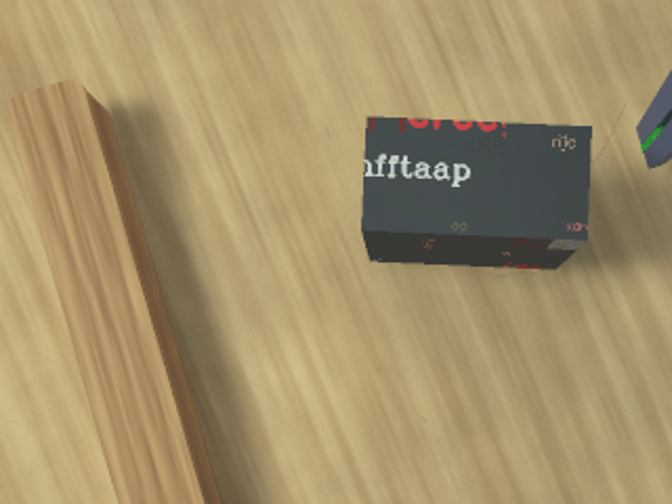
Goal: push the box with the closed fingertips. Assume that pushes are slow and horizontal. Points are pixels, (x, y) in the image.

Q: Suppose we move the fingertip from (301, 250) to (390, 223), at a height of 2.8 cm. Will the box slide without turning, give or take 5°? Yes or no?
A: Yes

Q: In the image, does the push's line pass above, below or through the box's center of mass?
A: Through it

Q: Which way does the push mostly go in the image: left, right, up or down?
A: right
